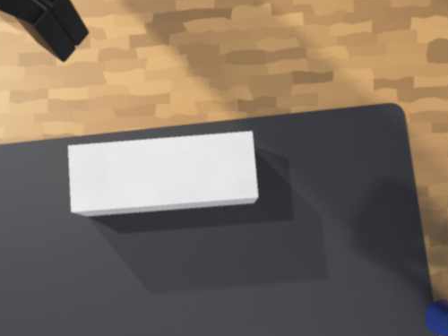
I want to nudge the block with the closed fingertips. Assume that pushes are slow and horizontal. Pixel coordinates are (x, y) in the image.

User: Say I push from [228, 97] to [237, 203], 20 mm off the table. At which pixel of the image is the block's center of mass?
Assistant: [165, 175]

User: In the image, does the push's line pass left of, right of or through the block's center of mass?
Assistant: Right of it

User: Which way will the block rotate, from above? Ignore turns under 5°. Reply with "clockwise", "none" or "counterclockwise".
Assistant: clockwise
